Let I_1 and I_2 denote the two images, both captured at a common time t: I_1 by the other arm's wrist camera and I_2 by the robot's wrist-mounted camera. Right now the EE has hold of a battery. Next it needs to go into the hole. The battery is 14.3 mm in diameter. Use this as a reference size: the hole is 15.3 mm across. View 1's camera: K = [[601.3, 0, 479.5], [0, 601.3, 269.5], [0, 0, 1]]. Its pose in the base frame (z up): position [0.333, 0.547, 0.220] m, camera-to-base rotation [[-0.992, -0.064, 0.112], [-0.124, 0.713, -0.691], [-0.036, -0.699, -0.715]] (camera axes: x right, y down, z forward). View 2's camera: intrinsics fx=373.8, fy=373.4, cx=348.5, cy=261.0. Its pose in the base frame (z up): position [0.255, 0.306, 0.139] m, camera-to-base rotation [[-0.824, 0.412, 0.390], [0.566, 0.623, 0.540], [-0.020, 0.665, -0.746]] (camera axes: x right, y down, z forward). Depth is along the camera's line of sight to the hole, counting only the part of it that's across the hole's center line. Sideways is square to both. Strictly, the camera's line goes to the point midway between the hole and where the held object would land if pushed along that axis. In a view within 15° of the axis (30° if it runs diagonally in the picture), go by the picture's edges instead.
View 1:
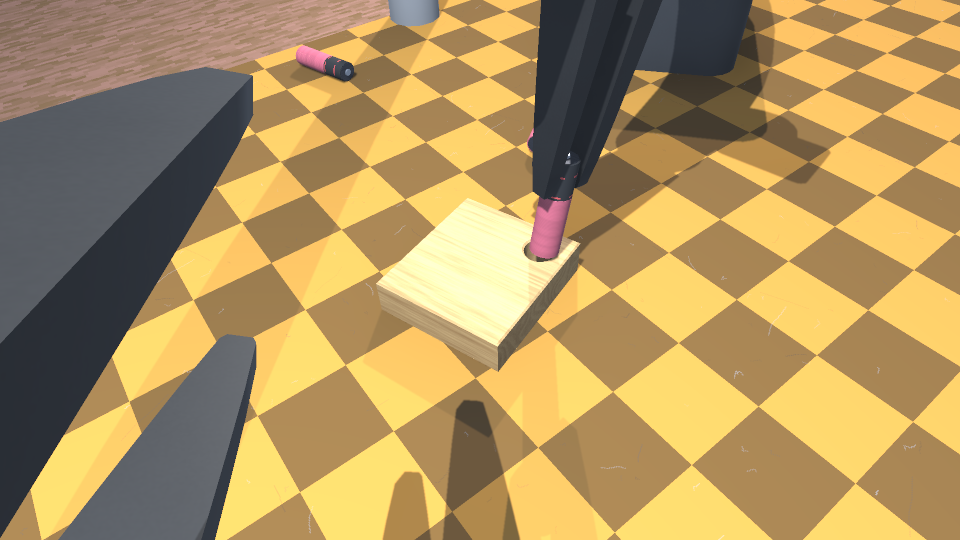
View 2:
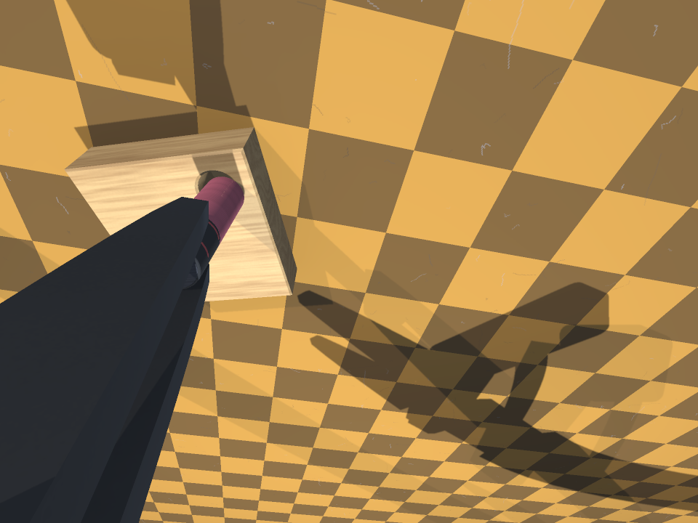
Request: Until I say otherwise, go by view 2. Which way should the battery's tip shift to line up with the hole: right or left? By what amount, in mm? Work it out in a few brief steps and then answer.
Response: Tip at [224, 195], hole at [218, 191]
Gap along the axis ≈ 2.0 mm
Pushed straight in, it lands at [226, 192]
Its miss has a component of 7.8 px right
Scale that way ≈ 2.88 px/mm
Offset = 7.8 / 2.88 = 2.7 mm
So: Left, 2.7 mm
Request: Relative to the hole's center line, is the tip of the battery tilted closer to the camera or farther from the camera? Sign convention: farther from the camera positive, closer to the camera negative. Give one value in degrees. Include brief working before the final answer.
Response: Tip at [224, 195]
10 mm back along its center line: [217, 205]
If it were straight, that would be at [217, 210]
The difference has a component of 3.7 px closer to the camera
At about 2.24 px/mm, that's 3.7 / 2.24 = 1.7 mm
Its tail end leans asin(1.7 / 10) = 10° that way, so its tip points farther from the camera
So: +10
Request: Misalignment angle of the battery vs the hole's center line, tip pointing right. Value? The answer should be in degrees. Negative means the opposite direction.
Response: +4
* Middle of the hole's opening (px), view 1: [539, 249]
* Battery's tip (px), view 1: [544, 249]
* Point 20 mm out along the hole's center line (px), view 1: [541, 217]
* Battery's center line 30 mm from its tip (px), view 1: [555, 196]
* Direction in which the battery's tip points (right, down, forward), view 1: [-0.11, 0.77, 0.63]
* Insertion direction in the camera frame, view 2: [0.02, -0.67, 0.75]
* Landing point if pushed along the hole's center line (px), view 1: [543, 252]
